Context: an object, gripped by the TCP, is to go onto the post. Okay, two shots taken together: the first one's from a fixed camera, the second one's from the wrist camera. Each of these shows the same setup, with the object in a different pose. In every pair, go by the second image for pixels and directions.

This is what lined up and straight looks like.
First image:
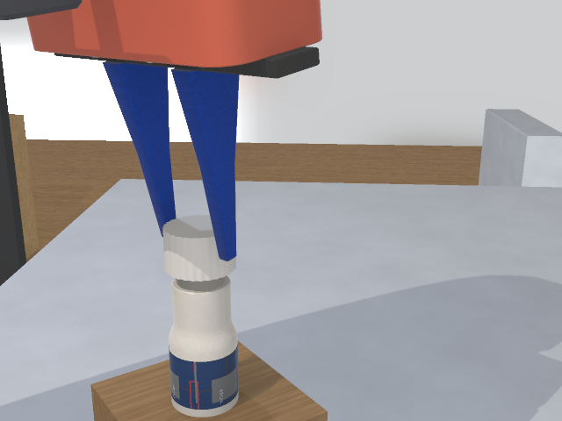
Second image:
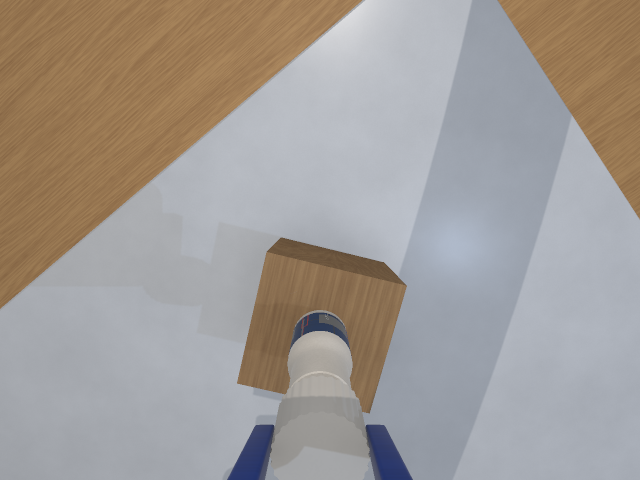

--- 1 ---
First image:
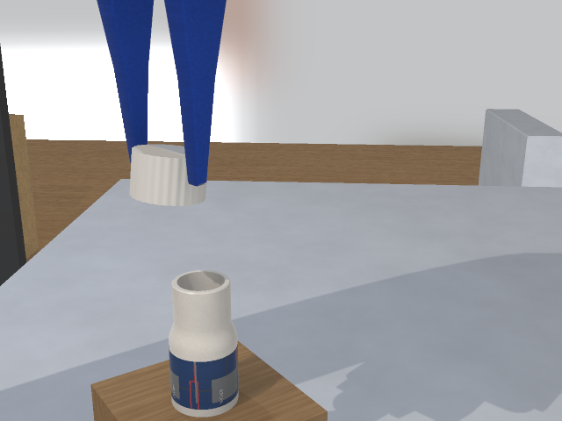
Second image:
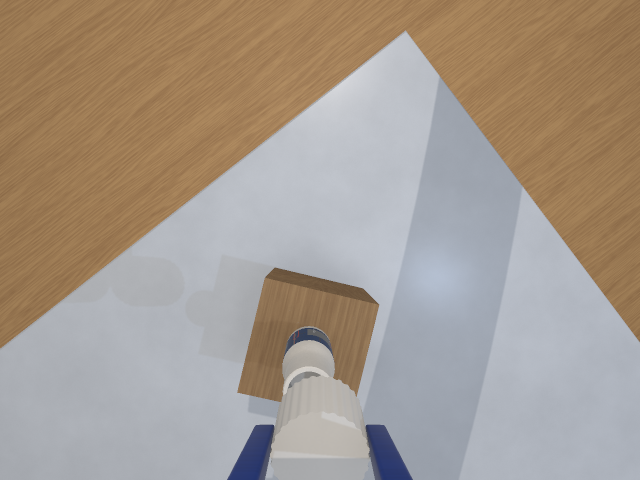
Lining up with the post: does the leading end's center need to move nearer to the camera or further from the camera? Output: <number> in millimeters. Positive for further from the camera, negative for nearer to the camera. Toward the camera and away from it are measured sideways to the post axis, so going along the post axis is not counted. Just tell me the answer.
13
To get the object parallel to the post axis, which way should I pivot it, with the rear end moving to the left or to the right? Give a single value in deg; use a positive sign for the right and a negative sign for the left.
2
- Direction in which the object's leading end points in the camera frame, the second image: [0.00, -0.14, 0.99]

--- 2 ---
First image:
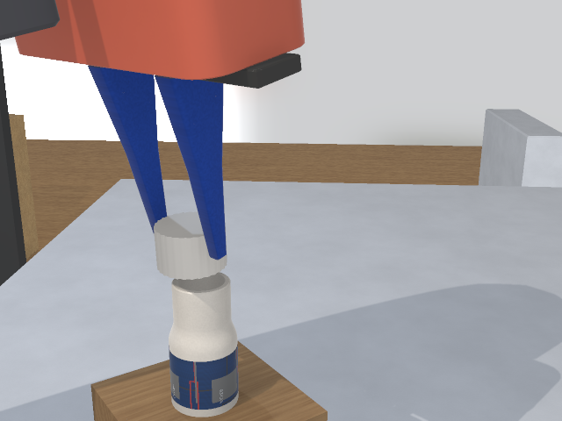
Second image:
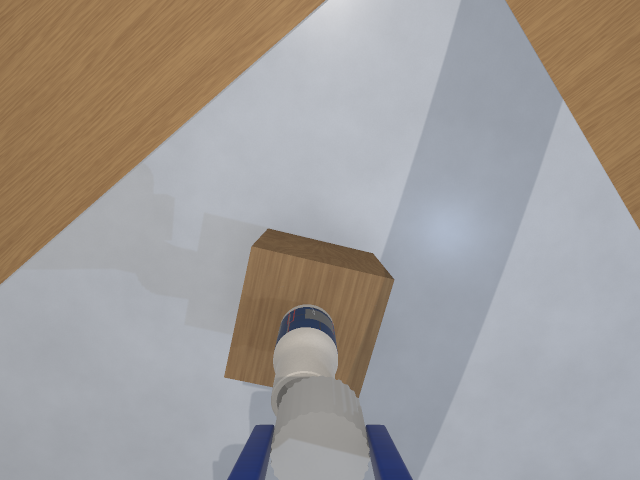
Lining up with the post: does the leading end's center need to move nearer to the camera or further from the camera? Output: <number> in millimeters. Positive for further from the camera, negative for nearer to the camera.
0
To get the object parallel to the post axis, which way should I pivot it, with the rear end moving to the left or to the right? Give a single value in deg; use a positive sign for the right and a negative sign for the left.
1
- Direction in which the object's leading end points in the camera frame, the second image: [0.00, -0.14, 0.99]

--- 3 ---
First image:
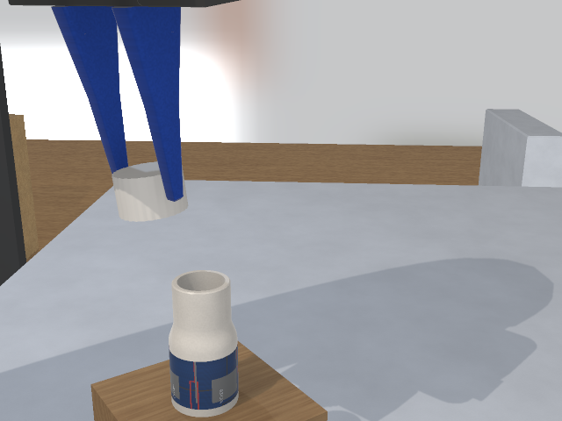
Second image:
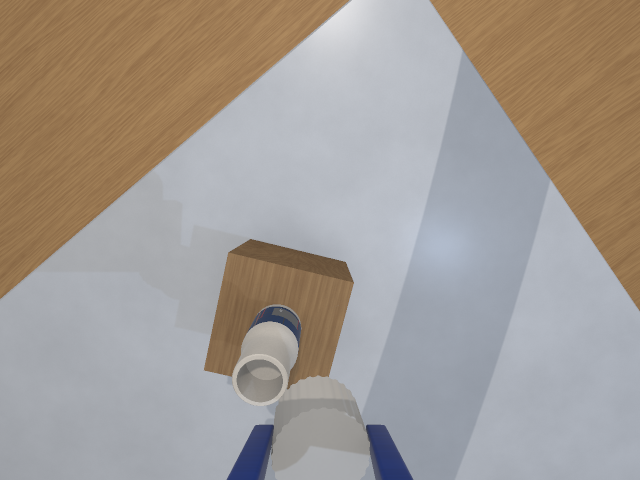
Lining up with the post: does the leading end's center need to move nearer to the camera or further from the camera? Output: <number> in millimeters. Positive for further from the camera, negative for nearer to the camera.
8
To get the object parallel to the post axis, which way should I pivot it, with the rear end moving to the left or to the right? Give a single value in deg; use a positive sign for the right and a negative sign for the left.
-4
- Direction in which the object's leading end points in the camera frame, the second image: [-0.09, -0.07, 0.99]

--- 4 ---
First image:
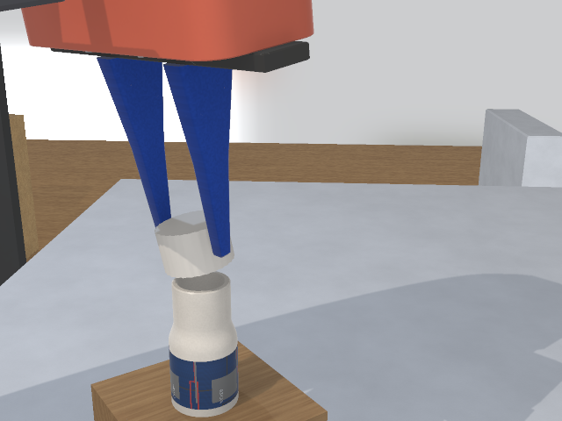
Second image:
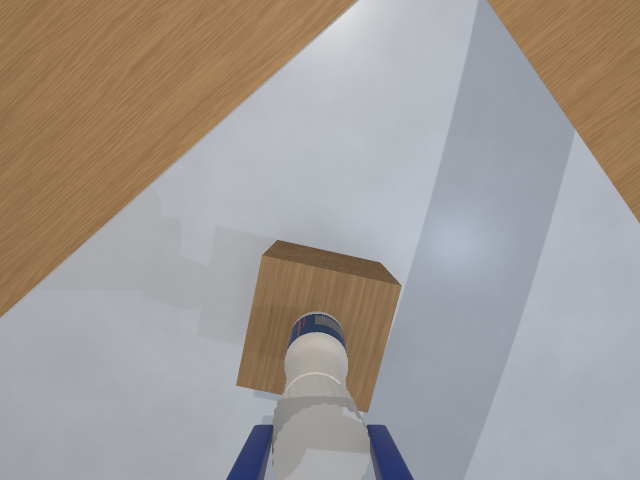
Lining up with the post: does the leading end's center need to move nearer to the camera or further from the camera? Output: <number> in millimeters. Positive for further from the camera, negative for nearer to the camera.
0
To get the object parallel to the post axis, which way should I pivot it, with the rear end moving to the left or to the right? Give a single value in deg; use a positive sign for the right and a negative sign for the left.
-8
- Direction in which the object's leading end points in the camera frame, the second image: [-0.14, 0.00, 0.99]

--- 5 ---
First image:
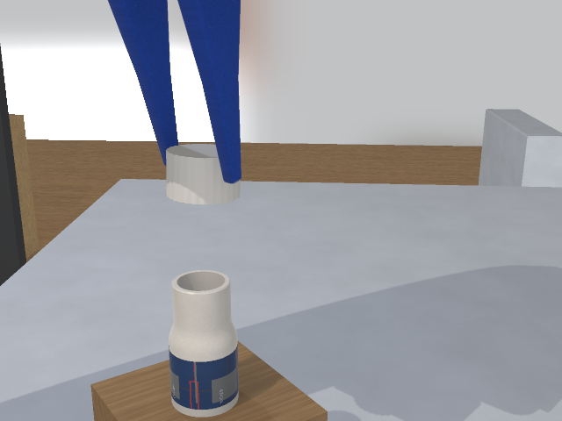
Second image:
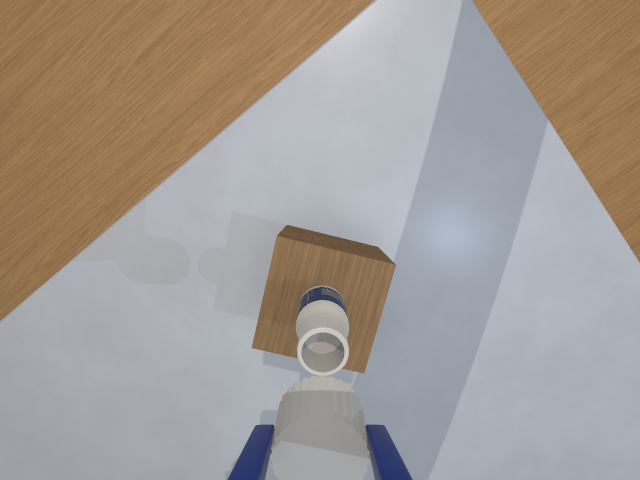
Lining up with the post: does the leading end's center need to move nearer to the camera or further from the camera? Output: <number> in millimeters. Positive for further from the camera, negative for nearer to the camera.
-2
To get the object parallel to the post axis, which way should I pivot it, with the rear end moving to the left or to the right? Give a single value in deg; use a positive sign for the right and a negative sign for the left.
1
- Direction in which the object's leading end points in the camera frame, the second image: [0.01, -0.21, 0.98]
